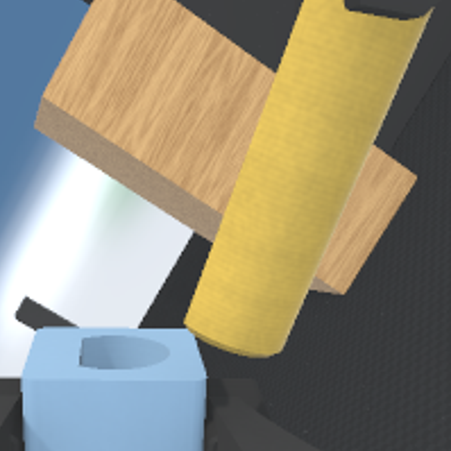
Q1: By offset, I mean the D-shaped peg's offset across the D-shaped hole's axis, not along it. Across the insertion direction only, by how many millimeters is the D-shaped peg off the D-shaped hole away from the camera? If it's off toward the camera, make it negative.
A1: -7 mm
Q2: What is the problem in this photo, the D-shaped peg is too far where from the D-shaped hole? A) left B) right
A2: B
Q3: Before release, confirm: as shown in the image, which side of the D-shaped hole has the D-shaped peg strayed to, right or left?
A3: Right
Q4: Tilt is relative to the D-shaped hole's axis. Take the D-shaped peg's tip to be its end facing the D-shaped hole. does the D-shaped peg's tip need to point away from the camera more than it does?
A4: no
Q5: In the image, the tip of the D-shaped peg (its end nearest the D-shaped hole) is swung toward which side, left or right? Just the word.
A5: left
